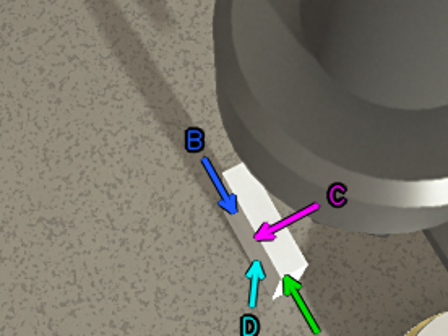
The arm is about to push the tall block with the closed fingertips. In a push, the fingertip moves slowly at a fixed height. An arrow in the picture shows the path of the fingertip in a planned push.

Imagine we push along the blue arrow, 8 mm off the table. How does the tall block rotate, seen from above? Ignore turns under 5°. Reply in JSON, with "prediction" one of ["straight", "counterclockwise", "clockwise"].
{"prediction": "straight"}
